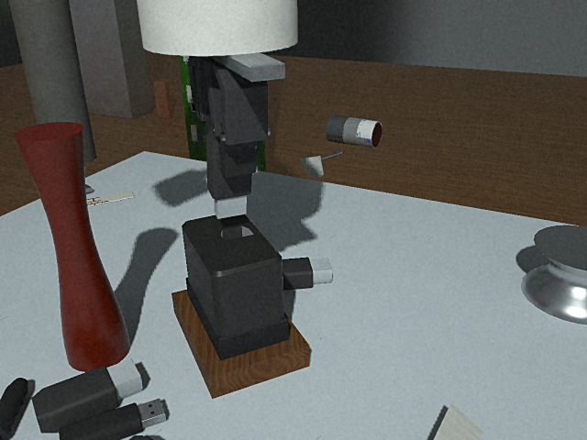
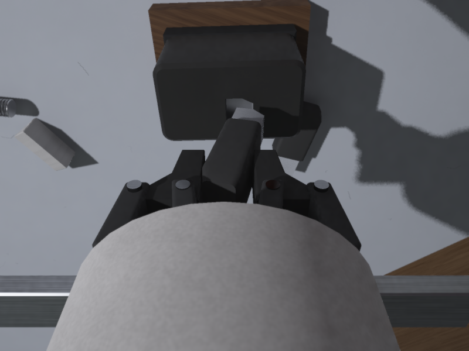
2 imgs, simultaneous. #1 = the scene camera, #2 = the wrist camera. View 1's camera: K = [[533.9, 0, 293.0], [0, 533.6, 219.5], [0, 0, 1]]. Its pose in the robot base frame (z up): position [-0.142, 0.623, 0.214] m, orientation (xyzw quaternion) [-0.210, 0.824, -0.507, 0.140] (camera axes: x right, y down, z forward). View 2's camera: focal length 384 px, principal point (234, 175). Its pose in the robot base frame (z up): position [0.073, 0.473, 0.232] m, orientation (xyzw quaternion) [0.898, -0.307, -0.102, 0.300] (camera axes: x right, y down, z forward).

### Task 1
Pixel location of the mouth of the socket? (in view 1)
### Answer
(235, 232)
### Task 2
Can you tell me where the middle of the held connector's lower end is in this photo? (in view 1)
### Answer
(228, 210)
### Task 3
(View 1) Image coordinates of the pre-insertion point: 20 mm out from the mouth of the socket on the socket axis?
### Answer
(233, 201)
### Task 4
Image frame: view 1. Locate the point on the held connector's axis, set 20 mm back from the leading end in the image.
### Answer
(229, 181)
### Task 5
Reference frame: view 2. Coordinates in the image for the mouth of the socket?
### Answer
(239, 115)
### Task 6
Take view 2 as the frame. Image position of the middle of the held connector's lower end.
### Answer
(250, 125)
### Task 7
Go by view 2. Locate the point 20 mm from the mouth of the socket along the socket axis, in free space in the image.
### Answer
(239, 137)
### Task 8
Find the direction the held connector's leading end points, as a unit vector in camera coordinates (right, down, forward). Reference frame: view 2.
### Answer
[0.23, -0.60, 0.77]
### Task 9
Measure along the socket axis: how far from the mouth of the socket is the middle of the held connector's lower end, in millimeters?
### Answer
13 mm
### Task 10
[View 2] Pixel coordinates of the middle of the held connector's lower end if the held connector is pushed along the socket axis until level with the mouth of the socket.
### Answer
(249, 112)
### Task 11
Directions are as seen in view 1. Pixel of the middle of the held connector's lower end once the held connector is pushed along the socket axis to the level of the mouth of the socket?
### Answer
(230, 230)
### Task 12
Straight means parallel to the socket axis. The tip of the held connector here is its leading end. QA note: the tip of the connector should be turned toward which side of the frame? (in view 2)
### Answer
Left
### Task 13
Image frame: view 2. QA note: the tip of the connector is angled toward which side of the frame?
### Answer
Right
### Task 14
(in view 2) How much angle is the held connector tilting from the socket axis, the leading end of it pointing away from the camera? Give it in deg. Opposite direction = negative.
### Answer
0
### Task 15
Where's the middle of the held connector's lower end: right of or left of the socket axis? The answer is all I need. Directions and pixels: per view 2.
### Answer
right
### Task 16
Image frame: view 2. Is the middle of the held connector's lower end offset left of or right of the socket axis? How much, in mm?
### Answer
right, 5 mm
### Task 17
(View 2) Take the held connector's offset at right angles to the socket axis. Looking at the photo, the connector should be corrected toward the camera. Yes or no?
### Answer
No
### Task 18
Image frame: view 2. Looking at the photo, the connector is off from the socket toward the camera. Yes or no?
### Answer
Yes
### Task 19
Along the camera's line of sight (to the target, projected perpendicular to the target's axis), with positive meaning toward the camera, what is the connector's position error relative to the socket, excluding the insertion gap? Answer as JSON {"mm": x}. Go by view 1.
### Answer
{"mm": -4}
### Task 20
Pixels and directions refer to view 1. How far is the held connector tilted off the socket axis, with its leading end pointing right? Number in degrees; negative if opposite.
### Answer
-4
